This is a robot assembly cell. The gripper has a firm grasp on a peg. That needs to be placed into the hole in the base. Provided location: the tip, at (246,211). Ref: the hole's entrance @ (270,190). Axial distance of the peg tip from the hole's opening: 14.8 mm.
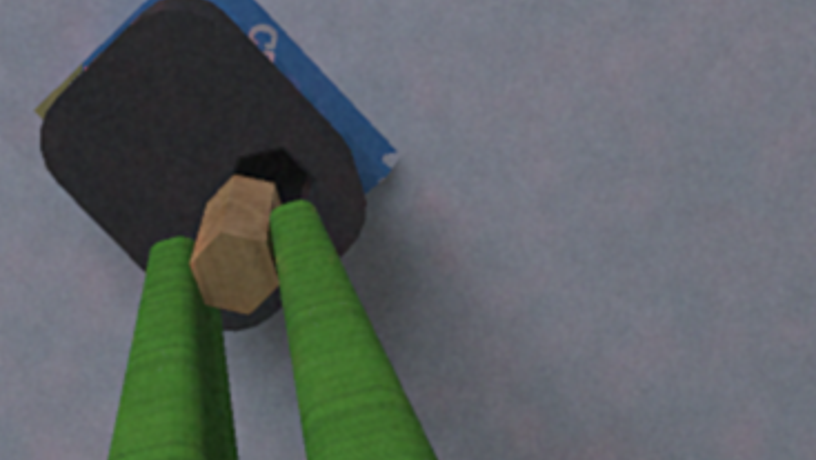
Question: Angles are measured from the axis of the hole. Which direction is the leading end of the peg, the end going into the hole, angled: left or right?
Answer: right
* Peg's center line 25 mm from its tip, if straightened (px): (244,258)
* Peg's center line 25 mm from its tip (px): (235,270)
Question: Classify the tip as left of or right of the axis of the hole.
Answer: Left
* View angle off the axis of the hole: 13°
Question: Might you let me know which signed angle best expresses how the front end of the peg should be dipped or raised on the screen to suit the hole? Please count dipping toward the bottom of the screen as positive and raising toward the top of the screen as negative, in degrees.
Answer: +4°
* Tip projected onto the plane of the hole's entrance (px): (247,189)
